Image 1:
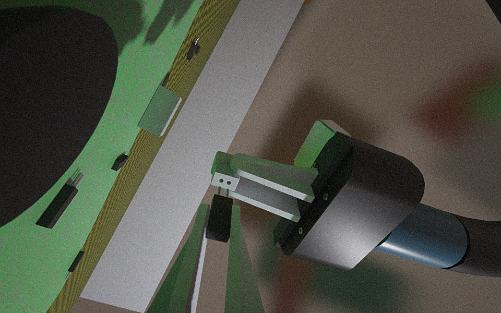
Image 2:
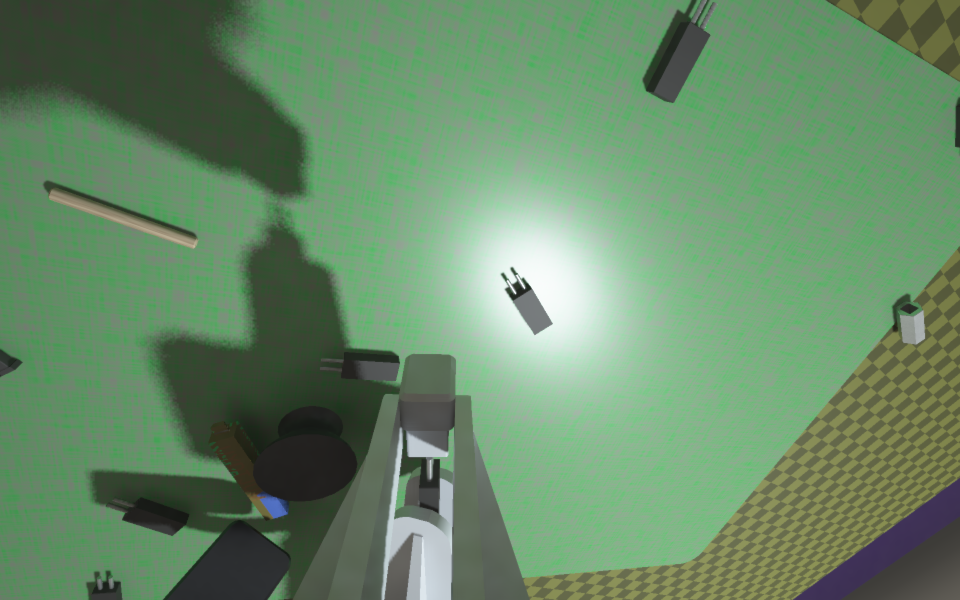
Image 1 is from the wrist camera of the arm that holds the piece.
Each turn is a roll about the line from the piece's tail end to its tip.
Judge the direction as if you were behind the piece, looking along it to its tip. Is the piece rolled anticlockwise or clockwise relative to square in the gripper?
clockwise
